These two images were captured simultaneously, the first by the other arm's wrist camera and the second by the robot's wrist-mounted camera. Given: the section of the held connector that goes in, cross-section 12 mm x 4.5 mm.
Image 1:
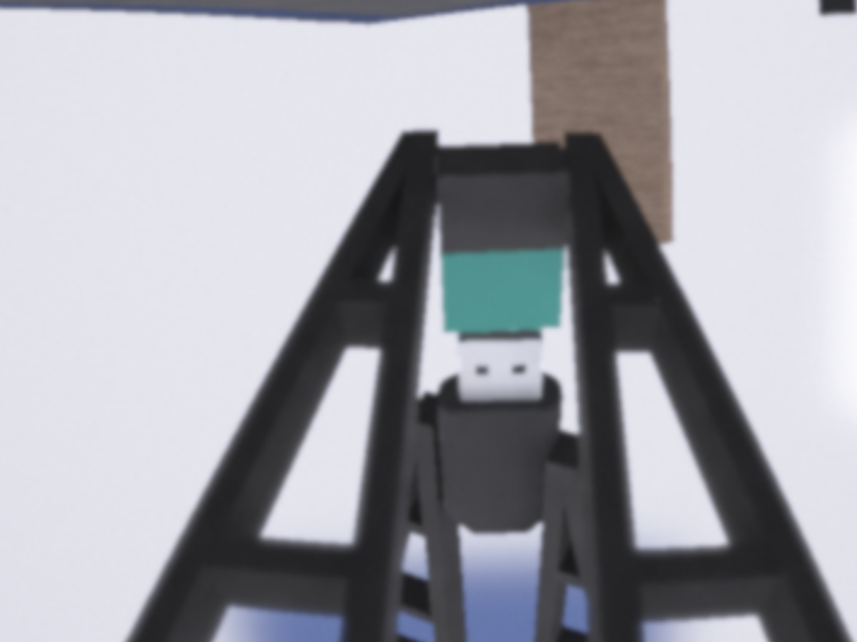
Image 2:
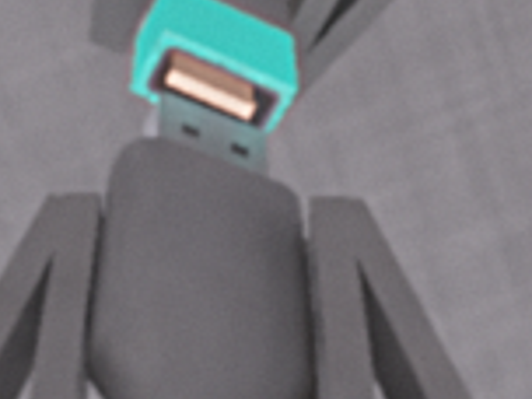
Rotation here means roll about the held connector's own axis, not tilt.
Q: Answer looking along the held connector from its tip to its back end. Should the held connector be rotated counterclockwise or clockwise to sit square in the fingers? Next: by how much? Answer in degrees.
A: 24 degrees clockwise
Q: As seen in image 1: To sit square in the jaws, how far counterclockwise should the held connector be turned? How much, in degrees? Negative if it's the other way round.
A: -24
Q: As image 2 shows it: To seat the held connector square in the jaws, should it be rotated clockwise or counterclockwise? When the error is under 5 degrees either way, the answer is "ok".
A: counterclockwise
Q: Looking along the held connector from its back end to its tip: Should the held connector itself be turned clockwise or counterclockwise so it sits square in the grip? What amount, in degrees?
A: 24 degrees counterclockwise
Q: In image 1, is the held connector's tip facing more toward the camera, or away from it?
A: toward
